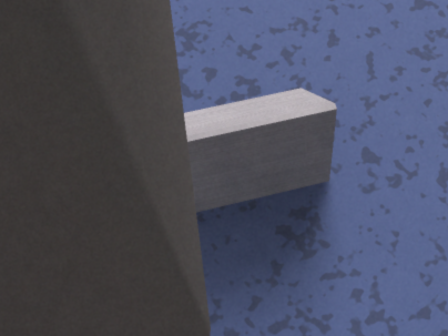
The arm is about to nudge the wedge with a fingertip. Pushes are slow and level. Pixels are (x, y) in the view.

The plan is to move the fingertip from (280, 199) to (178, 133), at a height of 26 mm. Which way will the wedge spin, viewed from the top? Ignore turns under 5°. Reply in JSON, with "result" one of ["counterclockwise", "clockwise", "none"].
{"result": "clockwise"}

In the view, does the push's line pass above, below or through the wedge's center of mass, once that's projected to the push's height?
Below it

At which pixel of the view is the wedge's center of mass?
(240, 142)

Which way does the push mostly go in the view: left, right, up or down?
left
